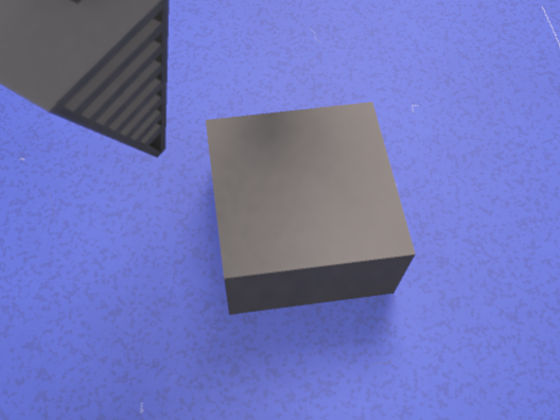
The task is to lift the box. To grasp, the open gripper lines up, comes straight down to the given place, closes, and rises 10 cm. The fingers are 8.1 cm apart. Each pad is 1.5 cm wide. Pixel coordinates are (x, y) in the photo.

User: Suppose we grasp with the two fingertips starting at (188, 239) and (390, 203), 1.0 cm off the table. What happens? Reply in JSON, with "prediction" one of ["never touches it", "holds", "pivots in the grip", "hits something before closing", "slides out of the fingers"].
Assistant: {"prediction": "holds"}
